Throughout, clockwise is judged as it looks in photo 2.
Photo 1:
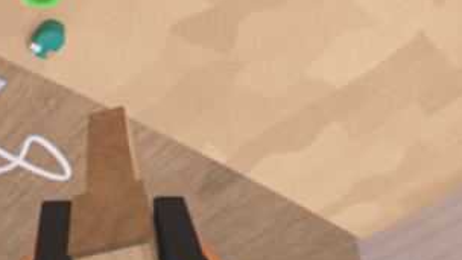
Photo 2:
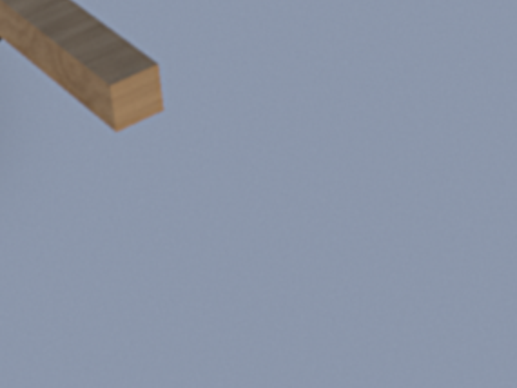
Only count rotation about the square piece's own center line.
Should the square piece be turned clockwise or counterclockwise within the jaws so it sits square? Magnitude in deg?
Counterclockwise, 13 degrees
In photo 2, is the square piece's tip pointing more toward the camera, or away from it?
Toward
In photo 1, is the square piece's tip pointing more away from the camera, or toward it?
Away
